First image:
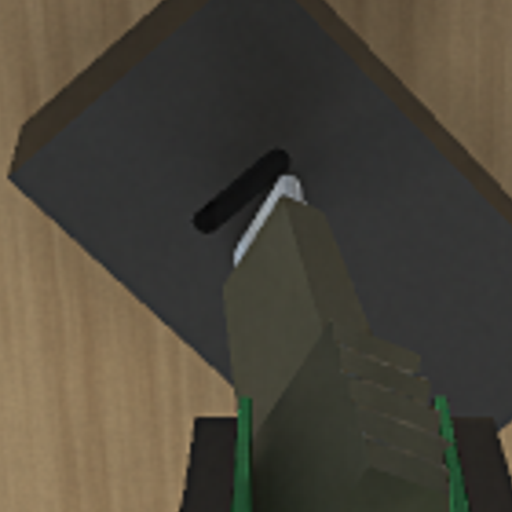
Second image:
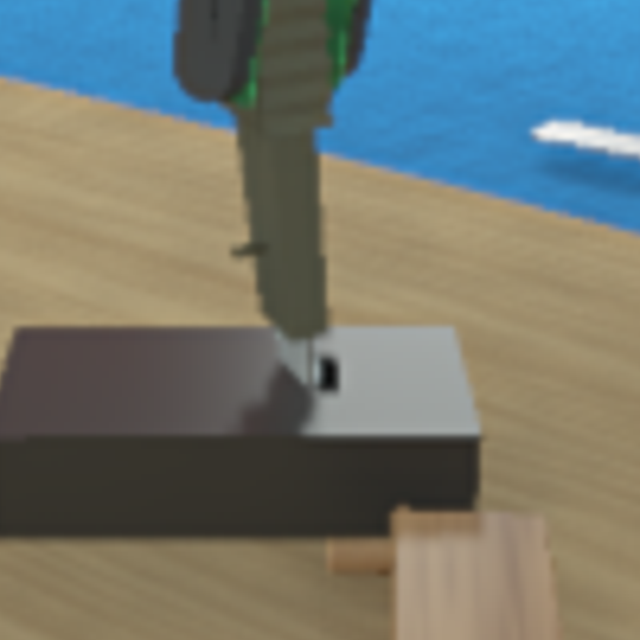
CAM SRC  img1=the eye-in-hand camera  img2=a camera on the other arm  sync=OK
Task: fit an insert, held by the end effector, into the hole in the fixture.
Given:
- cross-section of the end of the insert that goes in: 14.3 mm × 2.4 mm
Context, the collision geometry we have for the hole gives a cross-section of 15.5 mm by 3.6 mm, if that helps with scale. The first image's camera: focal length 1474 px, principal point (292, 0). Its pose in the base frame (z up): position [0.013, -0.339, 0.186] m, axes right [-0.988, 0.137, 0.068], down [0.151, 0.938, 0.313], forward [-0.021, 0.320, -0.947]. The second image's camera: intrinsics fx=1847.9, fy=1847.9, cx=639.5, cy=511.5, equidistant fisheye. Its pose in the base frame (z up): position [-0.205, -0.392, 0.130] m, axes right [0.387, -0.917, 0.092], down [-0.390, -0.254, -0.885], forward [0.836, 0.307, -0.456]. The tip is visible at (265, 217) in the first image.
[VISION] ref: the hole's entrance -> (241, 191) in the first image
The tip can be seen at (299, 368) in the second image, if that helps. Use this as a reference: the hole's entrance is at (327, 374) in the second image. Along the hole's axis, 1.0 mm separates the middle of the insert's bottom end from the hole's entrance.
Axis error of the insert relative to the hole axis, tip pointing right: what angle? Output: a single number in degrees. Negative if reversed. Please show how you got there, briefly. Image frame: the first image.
Tip at (265, 217)
50 mm back along its center line: (331, 492)
If it were straight, that would be at (292, 457)
The difference has a component of 36.4 px right
At about 10.51 px/mm, that's 36.4 / 10.51 = 3.5 mm
Its rear end leans asin(3.5 / 50) = 4° that way, so its tip points left
Final answer: -4
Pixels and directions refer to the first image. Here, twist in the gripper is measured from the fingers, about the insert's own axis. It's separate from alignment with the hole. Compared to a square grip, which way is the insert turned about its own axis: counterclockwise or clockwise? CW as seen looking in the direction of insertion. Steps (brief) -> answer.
Across its tip, its midline runs from (257, 214) to (272, 221)
Square in the fingers, that would run from (256, 218) to (274, 217)
So it's rolled about 30° clockwise
Final answer: clockwise
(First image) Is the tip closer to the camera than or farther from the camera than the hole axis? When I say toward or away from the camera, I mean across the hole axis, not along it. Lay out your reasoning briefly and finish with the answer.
The first image: tip at (265, 217), hole at (241, 191)
The second image: tip at (299, 368), hole at (327, 374)
Let g be the gap along the axis, d the offset away from the first image's camera, and s the offset to the right in the first image
s ≈ 2.7 mm
In the first image it looks 3.5 mm out along the axis: 0.43 g + 0.9 d - 0.01 s = 3.5
In the second image it looks 0.8 mm out along the axis: 0.92 g + 0.23 d - 0.33 s = 0.8
Solving: g = 1.0 mm, d = 3.5 mm
Final answer: farther
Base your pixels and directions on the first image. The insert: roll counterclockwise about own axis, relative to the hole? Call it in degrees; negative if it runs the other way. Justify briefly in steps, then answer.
Across its tip, its midline runs from (257, 214) to (272, 221)
Matched to the hole, that would run from (259, 212) to (271, 223)
So it's rolled about 19° counterclockwise
Final answer: +19
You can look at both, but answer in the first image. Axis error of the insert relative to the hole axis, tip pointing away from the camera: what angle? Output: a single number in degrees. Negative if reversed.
-5
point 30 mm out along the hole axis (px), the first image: (251, 313)
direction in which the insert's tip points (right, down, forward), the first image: [-0.14, -0.39, 0.91]
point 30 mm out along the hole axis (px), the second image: (332, 187)
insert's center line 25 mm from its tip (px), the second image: (283, 214)
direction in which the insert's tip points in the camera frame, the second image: [0.02, 0.88, 0.48]
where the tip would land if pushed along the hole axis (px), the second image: (299, 374)
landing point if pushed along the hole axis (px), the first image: (264, 214)
